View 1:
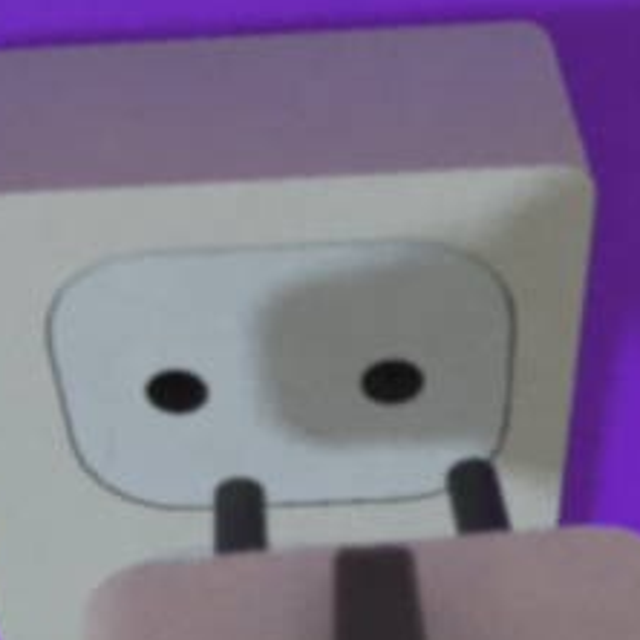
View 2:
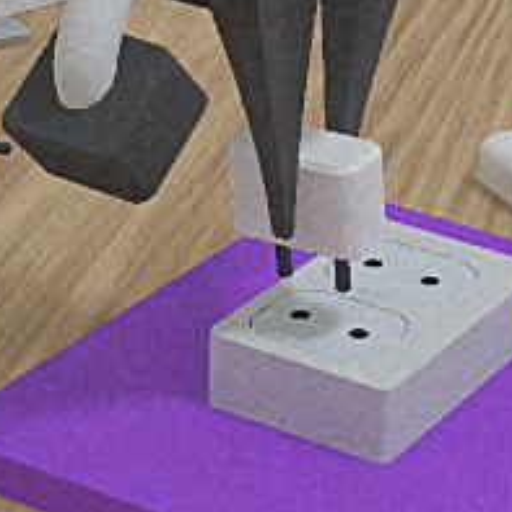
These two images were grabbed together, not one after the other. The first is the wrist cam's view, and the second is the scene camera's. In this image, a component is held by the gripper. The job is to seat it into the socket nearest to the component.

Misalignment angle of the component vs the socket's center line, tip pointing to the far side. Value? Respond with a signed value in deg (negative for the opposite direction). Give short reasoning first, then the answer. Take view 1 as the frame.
If it were straight, the component would be seen about 48° from end-on
It's seen about 43° from end-on
Its tail end leans 48 - 43 = 5° to the near side, so its tip points to the far side
Answer: +5

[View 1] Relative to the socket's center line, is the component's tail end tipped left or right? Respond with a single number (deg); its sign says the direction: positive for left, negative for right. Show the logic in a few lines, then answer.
Tip at (354, 482)
10 mm back along its center line: (367, 572)
If it were straight, that would be at (360, 580)
The difference has a component of 6.9 px right
At about 13.14 px/mm, that's 6.9 / 13.14 = 0.5 mm
Its tail end leans asin(0.5 / 10) = 3° that way, so its tip points left
Answer: -3

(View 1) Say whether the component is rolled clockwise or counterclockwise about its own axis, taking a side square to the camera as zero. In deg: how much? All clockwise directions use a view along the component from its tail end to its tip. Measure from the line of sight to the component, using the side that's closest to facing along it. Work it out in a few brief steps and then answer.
Across its tip, its midline runs from (213, 493) to (495, 470)
Square to the camera, that would run from (215, 500) to (495, 463)
So it's rolled about 4° clockwise
Answer: Clockwise, 4°
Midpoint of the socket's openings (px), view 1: (284, 387)
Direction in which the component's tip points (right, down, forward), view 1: [-0.05, -0.59, 0.80]
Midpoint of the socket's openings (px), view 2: (329, 324)
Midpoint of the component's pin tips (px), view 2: (314, 282)
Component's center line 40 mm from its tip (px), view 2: (304, 153)
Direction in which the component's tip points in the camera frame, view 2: [0.01, 0.93, 0.38]
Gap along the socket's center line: 10.9 mm
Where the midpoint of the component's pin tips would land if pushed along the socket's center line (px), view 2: (313, 317)
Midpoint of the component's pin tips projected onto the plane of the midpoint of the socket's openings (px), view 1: (349, 389)

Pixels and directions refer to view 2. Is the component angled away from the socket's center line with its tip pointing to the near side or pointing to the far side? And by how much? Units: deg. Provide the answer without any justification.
Far side, 3°

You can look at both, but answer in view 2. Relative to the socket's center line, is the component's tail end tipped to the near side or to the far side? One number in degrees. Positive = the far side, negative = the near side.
-3
